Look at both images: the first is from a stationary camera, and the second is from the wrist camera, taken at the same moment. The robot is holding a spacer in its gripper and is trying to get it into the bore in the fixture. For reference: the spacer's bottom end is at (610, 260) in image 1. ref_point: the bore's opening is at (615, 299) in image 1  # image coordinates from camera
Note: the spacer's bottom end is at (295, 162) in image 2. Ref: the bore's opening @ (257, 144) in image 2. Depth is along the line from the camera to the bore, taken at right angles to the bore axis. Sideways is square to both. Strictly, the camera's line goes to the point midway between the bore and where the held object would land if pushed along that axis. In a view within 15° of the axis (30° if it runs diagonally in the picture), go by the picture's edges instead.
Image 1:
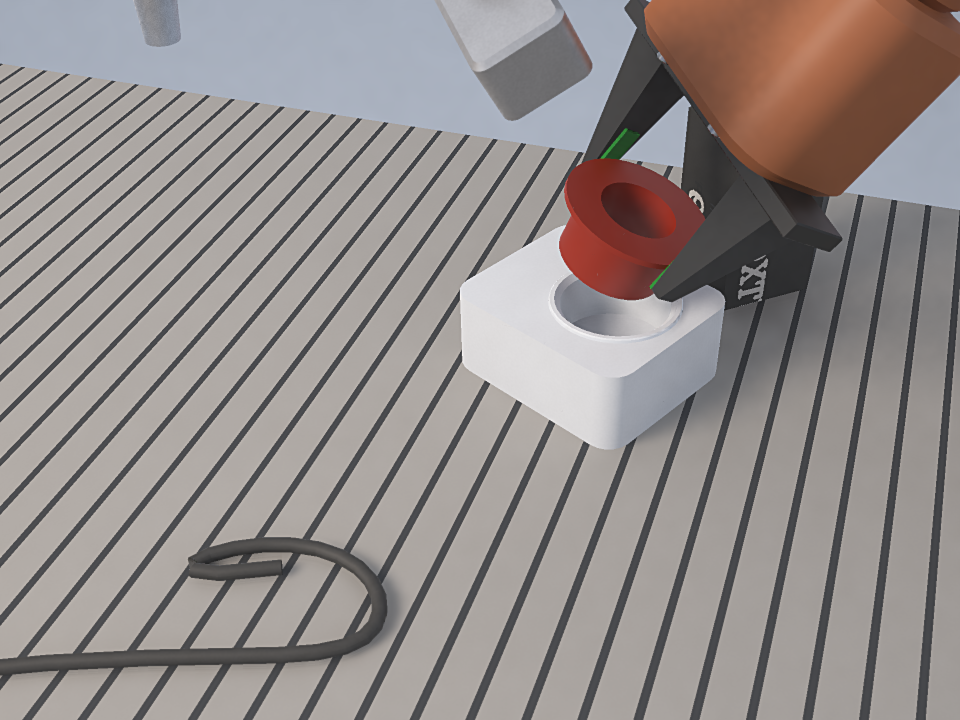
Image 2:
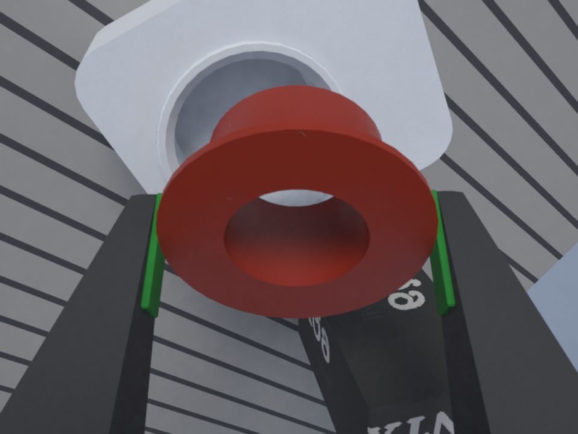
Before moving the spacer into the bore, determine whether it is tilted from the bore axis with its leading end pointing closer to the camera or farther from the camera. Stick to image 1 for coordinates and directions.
farther
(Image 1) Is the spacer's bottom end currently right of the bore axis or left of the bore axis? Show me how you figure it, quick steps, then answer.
Leading end at (610, 260), bore at (615, 299)
Gap along the axis ≈ 12.1 mm
Pushed straight in, it lands at (608, 289)
Its miss has a component of 7.4 px left
Scale that way ≈ 2.95 px/mm
Offset = 7.4 / 2.95 = 2.5 mm
=> left
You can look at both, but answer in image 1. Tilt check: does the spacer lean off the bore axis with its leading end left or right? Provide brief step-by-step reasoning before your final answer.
Leading end at (610, 260)
20 mm back along its center line: (635, 216)
If it were straight, that would be at (613, 208)
The difference has a component of 22.1 px right
At about 3.09 px/mm, that's 22.1 / 3.09 = 7.2 mm
Its back end leans asin(7.2 / 20) = 21° that way, so its leading end points left
=> left
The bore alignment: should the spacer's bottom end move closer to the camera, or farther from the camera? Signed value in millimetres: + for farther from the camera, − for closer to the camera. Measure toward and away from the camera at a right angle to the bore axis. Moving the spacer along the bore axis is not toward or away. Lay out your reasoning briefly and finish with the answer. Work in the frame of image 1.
Image 1: leading end at (610, 260), bore at (615, 299)
Image 2: leading end at (295, 162), bore at (257, 144)
Let g be the gap along the axis, d the offset away from image 1's camera, and s the offset to the right in image 1
s ≈ -2.5 mm
In image 1 it looks 13.0 mm out along the axis: 0.81 g + 0.58 d = 13.0
In image 2 it looks 5.4 mm across the axis (right is positive): 0.63 d - 0.78 s = 5.4
Solving: g = 12.1 mm, d = 5.5 mm
=> -5.5
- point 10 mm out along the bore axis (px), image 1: (617, 274)
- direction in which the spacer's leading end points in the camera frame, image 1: [-0.33, 0.65, 0.68]
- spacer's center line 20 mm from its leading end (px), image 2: (296, 231)
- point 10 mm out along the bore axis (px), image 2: (266, 160)
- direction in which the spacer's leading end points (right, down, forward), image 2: [0.00, -0.72, 0.69]
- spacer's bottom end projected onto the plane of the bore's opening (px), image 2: (282, 142)
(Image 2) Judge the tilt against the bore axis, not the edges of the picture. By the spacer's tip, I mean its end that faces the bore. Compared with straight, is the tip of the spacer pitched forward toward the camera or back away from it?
The tip is pitched forward toward the camera.
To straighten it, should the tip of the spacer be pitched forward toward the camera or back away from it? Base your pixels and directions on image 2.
The tip should be pitched back away from the camera.
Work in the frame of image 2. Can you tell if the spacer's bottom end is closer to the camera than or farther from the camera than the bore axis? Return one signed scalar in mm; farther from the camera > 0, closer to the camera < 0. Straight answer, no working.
2.9
